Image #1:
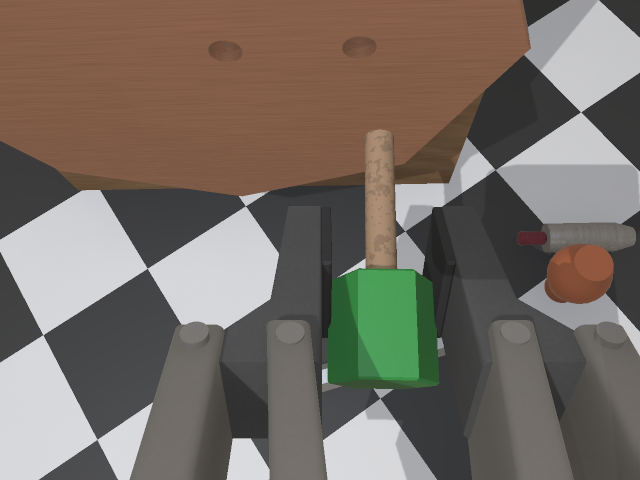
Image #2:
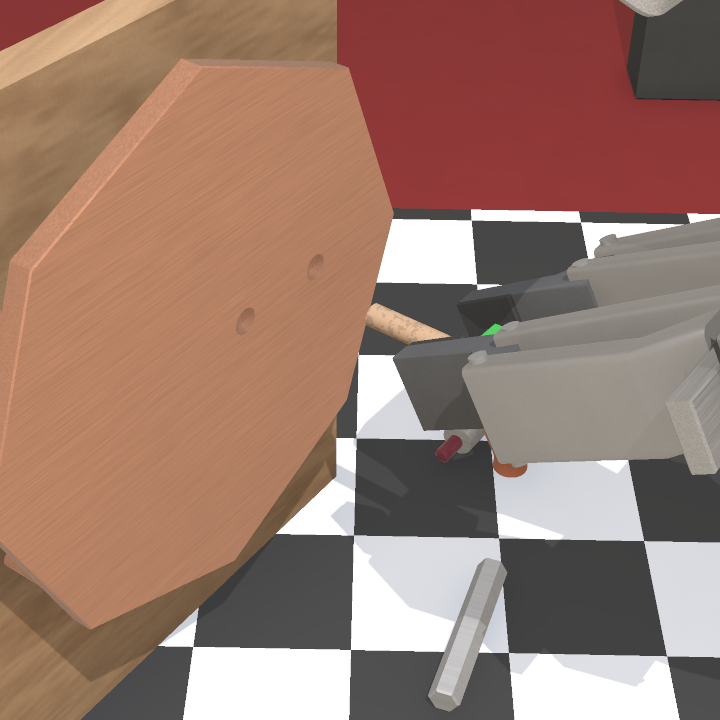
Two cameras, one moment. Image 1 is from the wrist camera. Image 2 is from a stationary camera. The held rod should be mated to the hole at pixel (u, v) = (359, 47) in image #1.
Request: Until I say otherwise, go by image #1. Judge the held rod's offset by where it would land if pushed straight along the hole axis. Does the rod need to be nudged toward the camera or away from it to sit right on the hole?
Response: Toward it
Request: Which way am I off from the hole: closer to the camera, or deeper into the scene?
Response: Deeper into the scene.
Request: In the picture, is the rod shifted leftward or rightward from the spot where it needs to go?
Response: It's shifted rightward.
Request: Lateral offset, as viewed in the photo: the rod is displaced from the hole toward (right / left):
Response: Right
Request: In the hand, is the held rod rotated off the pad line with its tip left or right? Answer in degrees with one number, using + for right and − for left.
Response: 1
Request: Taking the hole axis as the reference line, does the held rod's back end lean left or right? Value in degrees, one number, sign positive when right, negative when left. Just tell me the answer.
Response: -1
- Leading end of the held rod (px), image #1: [379, 137]
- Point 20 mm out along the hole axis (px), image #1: [361, 126]
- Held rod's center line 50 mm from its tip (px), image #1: [382, 354]
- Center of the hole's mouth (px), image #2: [315, 267]
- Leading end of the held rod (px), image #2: [372, 314]
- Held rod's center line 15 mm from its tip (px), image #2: [417, 335]
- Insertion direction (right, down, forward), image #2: [-0.82, -0.37, 0.44]
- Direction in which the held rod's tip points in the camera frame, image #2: [-0.81, -0.38, 0.46]
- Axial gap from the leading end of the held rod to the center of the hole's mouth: 16.1 mm
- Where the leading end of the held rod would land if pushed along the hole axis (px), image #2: [325, 294]
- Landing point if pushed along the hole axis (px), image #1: [376, 78]
